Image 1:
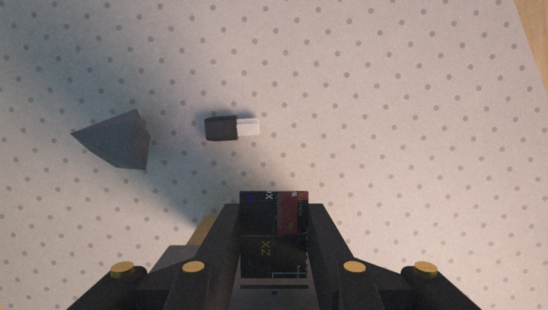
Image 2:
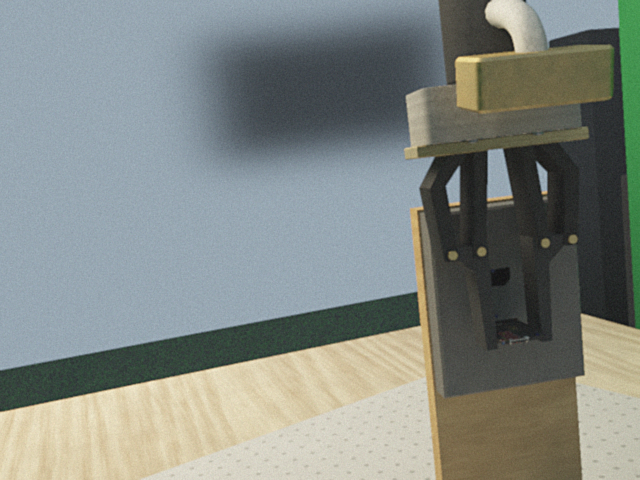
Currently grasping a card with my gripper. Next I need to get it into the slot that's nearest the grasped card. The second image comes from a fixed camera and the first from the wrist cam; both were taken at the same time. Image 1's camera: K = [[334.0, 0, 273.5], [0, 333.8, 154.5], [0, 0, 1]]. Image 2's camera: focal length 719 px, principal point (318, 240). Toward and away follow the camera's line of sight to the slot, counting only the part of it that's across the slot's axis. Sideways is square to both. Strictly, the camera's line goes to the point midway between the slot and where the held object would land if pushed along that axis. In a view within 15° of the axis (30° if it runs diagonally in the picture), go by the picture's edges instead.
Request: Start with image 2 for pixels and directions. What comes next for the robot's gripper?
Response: It's lined up and straight, so slide it straight in.

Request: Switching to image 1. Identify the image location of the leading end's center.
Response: (274, 277)

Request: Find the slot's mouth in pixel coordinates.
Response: (274, 286)

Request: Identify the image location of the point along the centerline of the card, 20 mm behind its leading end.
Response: (273, 224)

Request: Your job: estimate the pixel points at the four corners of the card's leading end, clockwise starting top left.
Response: (241, 275), (306, 275), (307, 278), (240, 278)

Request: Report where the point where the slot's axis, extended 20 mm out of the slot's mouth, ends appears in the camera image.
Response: (274, 234)

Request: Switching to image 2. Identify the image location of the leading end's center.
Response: (499, 325)

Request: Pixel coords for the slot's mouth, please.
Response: (496, 323)

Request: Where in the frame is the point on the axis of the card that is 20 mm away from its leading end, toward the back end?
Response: (514, 334)

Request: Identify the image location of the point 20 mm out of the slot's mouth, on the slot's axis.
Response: (511, 332)

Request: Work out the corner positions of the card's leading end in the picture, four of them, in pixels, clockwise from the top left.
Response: (478, 326), (520, 320), (520, 324), (479, 330)

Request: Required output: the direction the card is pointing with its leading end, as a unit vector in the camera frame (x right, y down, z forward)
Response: [-0.14, -0.11, 0.98]

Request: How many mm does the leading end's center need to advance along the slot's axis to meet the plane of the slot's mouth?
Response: 3.7 mm

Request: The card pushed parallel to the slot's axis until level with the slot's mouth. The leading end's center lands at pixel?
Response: (497, 323)

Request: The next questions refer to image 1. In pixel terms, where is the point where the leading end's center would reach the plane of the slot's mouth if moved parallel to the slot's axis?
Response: (274, 286)

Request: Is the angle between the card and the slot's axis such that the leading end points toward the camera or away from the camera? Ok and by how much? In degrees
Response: away, 0.1 deg
